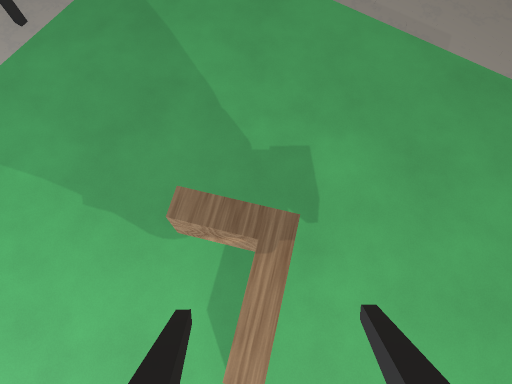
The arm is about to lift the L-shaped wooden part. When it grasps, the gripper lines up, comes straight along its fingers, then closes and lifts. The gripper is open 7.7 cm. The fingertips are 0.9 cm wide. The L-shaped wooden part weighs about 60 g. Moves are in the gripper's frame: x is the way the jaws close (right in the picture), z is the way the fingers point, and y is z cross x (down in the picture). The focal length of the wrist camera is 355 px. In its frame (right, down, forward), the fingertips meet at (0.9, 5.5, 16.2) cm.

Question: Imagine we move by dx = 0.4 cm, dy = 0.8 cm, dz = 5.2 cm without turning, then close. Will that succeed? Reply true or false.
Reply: true
